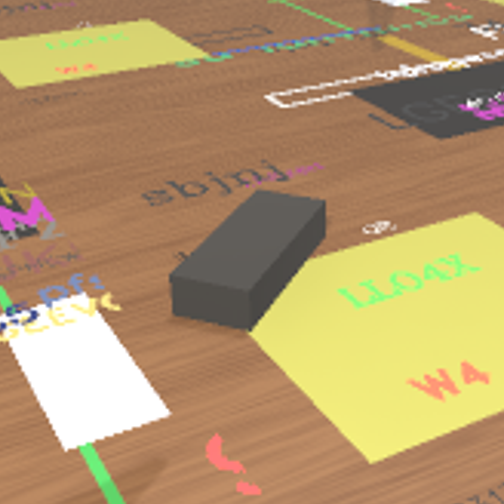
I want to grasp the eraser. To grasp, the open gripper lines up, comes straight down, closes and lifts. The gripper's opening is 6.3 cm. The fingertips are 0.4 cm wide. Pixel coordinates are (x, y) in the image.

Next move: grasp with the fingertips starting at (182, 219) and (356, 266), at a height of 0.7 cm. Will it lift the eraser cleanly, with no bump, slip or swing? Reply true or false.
true
